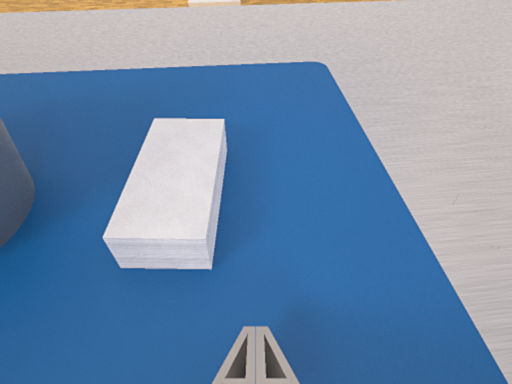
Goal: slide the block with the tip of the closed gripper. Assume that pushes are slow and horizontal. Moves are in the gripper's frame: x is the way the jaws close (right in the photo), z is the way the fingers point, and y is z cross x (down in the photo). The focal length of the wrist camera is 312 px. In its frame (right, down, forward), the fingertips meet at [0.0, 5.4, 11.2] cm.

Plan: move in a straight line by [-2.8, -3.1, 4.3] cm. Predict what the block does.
It slides along with almost no turn.

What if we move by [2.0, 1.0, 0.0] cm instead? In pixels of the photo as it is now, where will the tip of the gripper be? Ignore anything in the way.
[311, 367]
